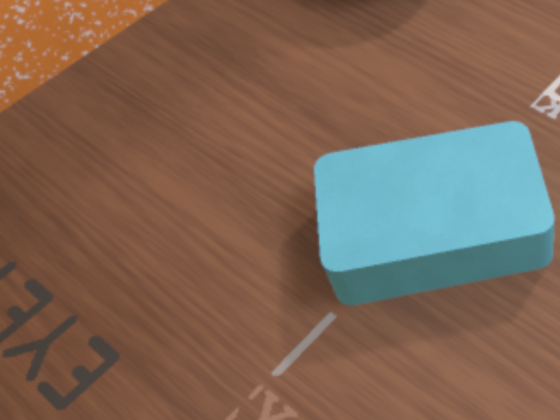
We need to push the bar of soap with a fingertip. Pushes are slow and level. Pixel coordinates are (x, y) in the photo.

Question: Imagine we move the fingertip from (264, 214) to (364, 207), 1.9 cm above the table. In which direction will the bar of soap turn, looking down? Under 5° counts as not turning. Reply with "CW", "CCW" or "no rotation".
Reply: no rotation
